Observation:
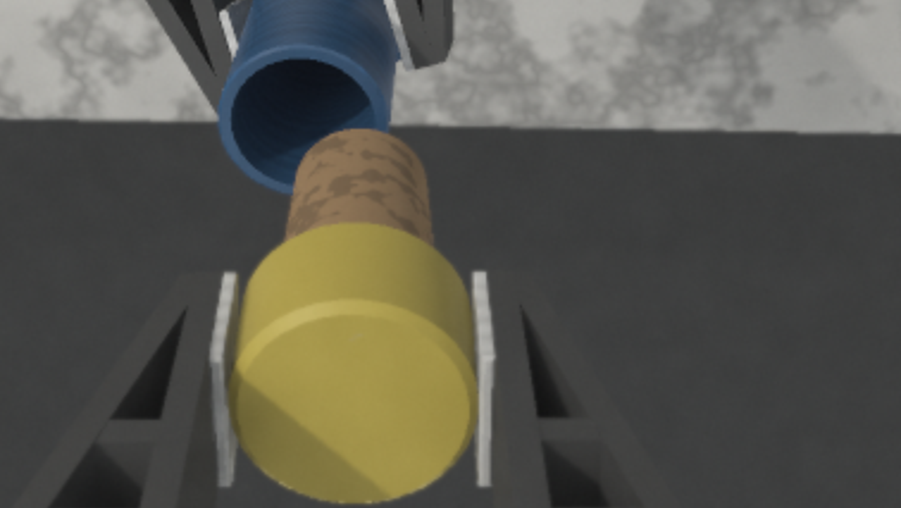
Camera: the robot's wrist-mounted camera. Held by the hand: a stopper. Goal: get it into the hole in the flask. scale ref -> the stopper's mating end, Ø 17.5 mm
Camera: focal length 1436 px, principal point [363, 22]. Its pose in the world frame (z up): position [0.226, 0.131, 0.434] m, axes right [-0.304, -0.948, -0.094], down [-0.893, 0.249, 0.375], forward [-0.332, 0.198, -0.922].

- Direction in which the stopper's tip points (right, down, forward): [0.02, -0.40, 0.92]

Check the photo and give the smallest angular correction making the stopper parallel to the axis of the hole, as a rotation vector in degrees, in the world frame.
[-3, 0, 0]
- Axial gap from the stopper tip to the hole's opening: 3 mm
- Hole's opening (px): [303, 123]

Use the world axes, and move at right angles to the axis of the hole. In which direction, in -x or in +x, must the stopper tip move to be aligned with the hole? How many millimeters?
+x, 9 mm

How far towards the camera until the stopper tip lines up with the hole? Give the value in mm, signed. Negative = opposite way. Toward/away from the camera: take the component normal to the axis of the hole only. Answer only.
6

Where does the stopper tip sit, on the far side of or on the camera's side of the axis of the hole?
Far side

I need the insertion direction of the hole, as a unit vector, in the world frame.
[0.05, 0.01, -1.00]

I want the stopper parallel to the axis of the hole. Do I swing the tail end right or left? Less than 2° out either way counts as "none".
Left
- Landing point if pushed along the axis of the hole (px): [362, 174]

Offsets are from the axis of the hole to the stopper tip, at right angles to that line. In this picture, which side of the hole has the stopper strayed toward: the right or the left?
It has strayed toward the right.

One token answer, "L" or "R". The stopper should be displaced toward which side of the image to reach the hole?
L

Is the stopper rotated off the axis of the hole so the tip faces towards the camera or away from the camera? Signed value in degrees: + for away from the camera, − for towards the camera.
1

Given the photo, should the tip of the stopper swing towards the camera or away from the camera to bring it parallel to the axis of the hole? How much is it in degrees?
Towards, 1°

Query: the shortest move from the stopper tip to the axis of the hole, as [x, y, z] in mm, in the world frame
[8.9, 4.9, 0.5]
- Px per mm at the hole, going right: 8.1
